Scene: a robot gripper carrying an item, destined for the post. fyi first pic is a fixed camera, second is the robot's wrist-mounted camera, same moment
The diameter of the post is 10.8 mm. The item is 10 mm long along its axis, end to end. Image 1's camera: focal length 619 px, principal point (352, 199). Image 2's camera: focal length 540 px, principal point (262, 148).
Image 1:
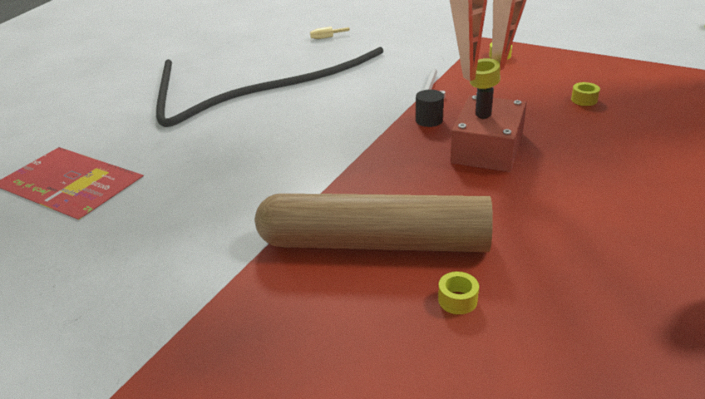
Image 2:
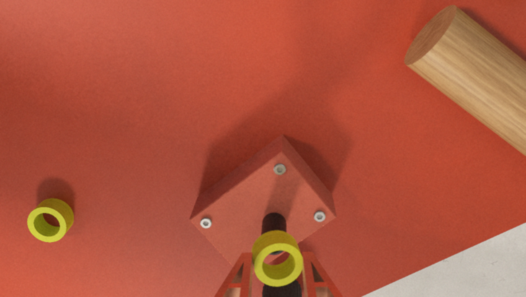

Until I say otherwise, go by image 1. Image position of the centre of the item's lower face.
(485, 80)

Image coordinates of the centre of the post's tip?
(485, 85)

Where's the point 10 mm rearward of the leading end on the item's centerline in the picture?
(484, 66)

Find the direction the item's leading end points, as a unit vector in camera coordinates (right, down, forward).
[0.19, 0.75, 0.63]

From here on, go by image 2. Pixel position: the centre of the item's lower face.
(274, 251)

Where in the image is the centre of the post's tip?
(273, 246)

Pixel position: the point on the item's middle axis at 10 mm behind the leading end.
(278, 264)

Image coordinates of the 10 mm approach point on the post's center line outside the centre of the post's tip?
(272, 259)

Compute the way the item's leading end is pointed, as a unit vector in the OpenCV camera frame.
[-0.13, -0.33, 0.93]

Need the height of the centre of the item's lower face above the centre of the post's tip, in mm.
3.5 mm

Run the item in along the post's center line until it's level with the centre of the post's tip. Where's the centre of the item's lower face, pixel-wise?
(274, 246)

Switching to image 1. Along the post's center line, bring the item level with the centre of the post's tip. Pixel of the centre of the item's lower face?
(484, 85)

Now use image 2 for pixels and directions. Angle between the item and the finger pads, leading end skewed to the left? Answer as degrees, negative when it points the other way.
8.2

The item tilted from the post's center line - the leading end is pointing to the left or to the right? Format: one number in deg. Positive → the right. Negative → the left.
-9.5

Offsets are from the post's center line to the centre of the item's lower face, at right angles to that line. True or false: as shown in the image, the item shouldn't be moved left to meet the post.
False

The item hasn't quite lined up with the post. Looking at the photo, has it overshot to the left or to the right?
It has overshot to the right.
